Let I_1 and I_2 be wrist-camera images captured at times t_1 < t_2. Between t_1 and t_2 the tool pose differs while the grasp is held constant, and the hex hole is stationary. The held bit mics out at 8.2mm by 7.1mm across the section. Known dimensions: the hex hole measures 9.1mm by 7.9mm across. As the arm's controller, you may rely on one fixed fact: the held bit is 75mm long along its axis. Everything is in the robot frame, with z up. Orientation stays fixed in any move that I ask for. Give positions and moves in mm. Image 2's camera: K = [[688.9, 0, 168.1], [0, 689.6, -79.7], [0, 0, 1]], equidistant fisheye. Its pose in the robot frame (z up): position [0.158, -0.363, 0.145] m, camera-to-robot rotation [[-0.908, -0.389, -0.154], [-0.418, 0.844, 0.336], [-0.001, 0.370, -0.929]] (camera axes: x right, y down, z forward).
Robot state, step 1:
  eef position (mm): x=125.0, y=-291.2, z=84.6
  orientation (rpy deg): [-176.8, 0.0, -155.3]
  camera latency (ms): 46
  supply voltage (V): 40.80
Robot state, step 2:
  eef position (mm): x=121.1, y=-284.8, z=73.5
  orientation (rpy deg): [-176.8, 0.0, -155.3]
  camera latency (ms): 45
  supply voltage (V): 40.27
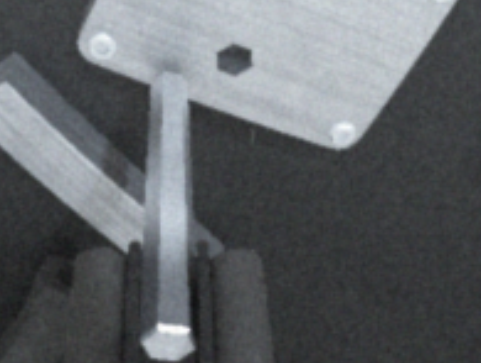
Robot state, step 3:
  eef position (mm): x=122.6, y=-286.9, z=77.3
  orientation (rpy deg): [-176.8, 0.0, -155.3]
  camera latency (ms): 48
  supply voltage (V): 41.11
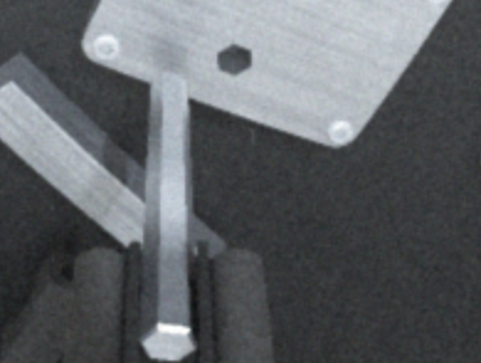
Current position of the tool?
x=122.6, y=-286.9, z=77.3
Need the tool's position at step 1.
x=125.0, y=-291.2, z=84.6
